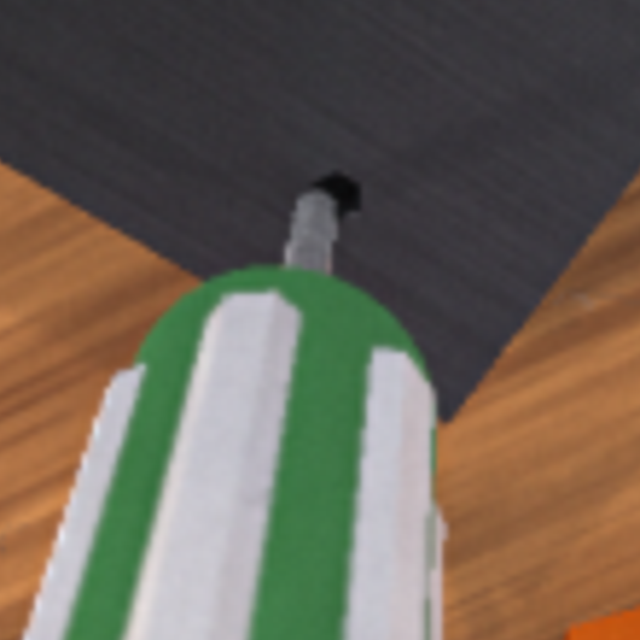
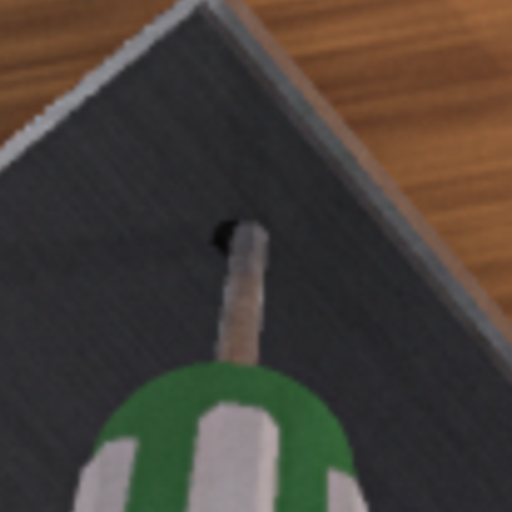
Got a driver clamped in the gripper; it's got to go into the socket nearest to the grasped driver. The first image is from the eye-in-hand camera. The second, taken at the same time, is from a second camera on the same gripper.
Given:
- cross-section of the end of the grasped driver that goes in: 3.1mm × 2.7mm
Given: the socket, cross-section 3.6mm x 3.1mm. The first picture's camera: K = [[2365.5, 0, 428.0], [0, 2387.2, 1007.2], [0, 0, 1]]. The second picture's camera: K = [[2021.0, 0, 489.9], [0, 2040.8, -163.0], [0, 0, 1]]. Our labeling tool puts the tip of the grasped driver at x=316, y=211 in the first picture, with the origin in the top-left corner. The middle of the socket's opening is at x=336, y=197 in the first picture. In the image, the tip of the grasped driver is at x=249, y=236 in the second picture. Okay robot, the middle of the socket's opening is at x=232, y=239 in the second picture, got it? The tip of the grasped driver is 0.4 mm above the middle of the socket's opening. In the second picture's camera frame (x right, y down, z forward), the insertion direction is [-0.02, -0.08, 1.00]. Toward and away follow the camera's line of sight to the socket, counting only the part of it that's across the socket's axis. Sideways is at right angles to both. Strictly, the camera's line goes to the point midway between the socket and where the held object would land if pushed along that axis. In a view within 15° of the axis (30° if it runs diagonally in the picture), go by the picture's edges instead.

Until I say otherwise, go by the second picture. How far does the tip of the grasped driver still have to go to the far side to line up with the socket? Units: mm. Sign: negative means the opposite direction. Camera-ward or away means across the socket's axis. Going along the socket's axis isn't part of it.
+0.9

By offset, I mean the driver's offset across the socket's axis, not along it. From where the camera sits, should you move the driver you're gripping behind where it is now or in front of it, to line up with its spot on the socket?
Behind

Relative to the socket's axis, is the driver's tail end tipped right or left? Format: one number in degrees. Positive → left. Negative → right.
-6

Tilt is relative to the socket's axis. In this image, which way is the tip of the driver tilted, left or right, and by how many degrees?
Left, 6 degrees

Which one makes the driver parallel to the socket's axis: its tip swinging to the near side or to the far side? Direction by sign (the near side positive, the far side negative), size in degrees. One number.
-8

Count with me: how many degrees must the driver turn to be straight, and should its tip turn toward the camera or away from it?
8 degrees, away from the camera.
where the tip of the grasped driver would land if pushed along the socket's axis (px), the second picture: x=250, y=235
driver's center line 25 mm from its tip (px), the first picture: x=295, y=338

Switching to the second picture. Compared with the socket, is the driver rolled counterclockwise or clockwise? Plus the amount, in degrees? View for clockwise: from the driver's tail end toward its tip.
Hard to tell from this view: somewhere between 3° clockwise and 29° counterclockwise. A closer look or another angle would help.
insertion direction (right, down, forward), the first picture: [-0.08, -0.69, 0.72]
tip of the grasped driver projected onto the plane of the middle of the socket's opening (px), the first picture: x=316, y=208
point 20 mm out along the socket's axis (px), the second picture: x=204, y=312
